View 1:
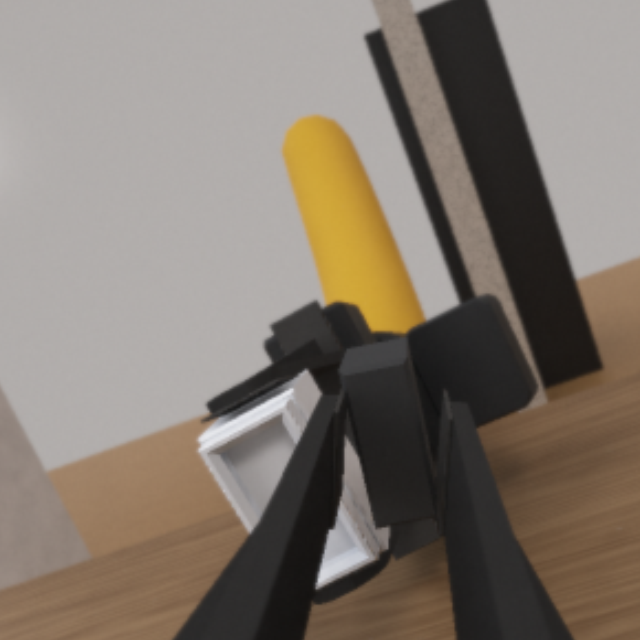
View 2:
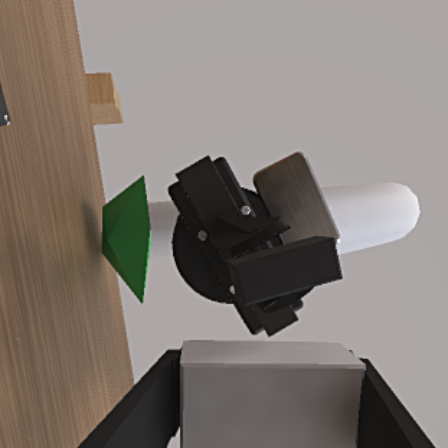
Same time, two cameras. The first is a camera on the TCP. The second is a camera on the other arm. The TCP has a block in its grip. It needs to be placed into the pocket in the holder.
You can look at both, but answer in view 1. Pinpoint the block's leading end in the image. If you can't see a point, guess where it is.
(392, 413)

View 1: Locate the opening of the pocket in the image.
(288, 506)

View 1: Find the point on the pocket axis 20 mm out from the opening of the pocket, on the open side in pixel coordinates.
(273, 540)

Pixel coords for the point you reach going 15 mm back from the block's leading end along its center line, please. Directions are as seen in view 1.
(391, 433)

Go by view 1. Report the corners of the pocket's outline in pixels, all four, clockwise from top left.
(217, 456), (280, 422), (358, 554), (296, 585)

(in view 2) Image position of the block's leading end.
(289, 272)

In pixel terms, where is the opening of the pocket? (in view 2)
(258, 377)

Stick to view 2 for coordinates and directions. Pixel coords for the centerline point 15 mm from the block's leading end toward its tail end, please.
(280, 268)

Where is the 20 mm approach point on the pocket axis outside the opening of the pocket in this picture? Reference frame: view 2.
(251, 360)

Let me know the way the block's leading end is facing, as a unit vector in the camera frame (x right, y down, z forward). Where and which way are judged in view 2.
[0.17, 0.24, -0.96]

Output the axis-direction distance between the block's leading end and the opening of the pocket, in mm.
4

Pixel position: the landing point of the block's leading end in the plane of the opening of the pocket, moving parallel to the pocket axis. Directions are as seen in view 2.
(292, 273)

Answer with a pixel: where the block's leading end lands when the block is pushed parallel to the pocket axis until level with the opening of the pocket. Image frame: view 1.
(393, 409)

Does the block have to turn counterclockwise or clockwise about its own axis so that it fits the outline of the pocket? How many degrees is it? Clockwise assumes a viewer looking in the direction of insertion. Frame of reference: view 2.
16.8° counterclockwise

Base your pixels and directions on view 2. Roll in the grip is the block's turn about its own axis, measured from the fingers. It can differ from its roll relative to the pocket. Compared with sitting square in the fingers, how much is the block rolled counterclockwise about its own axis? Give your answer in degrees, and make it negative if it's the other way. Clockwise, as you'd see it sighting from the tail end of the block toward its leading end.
+15.0

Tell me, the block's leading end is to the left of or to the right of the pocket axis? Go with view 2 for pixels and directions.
right

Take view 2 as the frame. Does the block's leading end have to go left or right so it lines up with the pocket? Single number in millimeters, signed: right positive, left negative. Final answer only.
-10

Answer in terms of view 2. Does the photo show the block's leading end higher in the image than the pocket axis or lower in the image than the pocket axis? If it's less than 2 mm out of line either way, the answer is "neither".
higher

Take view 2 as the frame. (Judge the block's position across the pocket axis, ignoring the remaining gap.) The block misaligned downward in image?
No
